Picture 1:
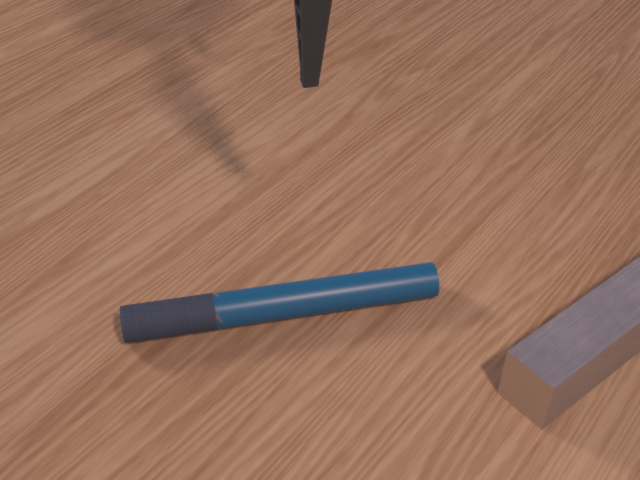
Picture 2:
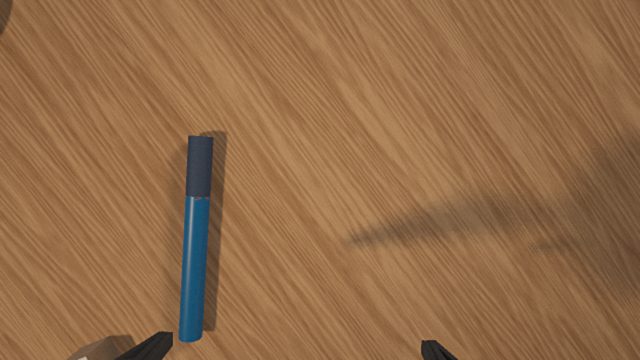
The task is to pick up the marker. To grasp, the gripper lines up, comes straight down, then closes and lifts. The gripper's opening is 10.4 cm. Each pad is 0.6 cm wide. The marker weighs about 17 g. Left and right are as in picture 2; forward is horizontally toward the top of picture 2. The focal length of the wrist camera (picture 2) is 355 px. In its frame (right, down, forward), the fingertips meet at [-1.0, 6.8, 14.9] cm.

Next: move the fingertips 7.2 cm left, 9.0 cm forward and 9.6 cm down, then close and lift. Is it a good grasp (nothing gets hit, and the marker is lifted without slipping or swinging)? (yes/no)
yes

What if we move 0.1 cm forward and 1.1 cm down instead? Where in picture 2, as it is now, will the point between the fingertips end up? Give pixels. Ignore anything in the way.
[298, 326]

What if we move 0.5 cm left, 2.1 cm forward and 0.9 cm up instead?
[281, 302]
